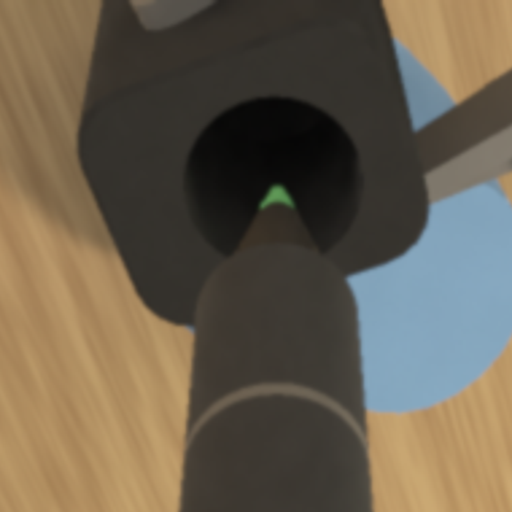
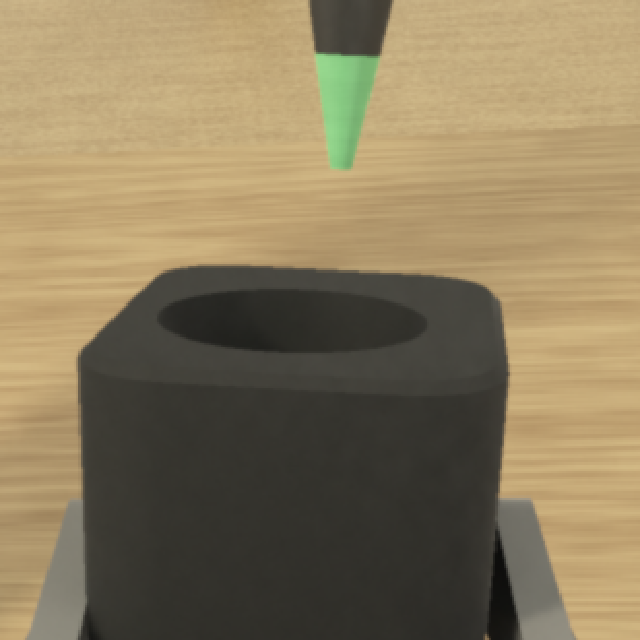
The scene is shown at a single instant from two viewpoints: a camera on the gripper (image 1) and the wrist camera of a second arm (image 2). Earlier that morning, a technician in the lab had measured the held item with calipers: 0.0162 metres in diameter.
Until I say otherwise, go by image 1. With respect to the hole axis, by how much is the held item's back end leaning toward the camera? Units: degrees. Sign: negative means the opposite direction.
1
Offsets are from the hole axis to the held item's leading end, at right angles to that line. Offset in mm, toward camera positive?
3.8 mm
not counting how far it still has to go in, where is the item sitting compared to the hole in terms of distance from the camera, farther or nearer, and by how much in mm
nearer, 3.8 mm
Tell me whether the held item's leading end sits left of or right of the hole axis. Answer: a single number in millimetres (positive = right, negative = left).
0.4
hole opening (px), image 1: (273, 185)
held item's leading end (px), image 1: (277, 193)
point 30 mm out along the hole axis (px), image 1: (279, 294)
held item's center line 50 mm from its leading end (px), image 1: (276, 403)
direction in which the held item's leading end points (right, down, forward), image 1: [0.01, -0.60, 0.80]
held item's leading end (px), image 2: (341, 168)
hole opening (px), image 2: (292, 318)
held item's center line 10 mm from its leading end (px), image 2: (349, 28)
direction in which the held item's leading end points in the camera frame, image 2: [-0.04, 0.93, 0.35]
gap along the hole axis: 12.0 mm
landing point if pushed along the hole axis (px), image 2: (335, 325)
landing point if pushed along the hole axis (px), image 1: (275, 154)
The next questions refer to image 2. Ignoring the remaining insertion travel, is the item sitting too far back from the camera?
No.
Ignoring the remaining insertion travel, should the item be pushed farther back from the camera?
Yes.
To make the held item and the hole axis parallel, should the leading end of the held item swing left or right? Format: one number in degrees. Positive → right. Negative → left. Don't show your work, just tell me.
1
